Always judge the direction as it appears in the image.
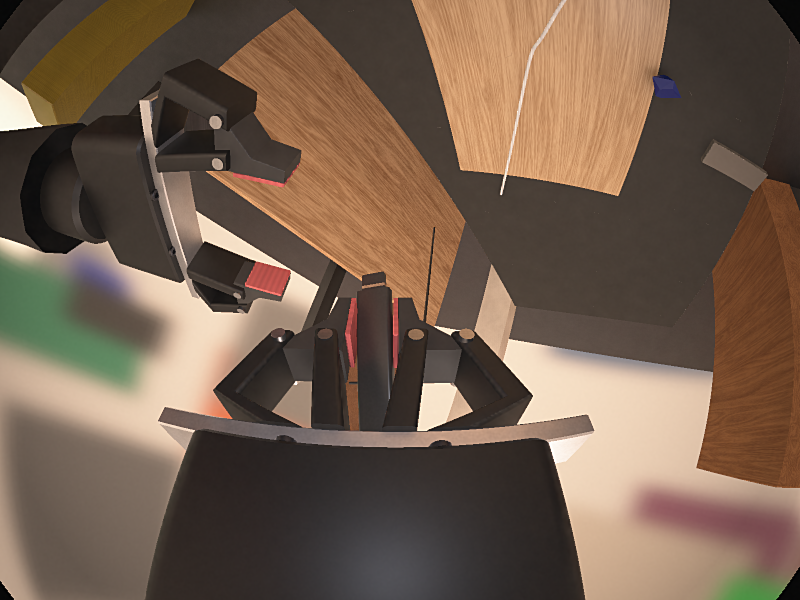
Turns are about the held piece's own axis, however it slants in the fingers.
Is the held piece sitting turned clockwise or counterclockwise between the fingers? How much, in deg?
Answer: 17° counterclockwise
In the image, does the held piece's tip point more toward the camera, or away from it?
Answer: Away
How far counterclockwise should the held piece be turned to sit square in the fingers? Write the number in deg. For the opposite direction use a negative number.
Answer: -17
